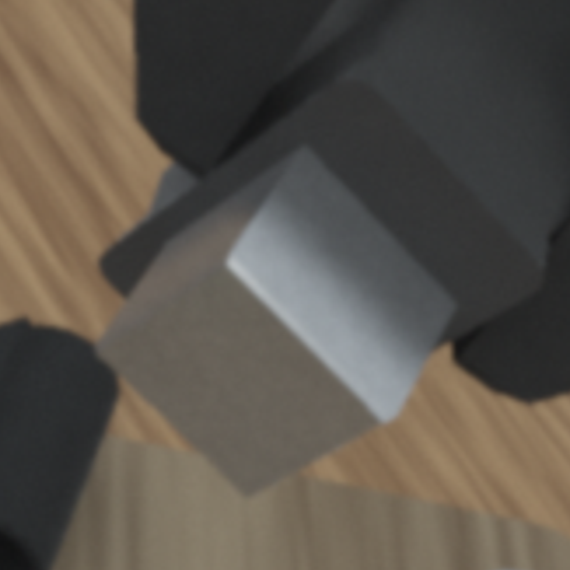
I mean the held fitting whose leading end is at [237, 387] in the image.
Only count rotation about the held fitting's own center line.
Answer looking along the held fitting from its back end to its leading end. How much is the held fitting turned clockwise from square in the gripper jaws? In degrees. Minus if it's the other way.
-12
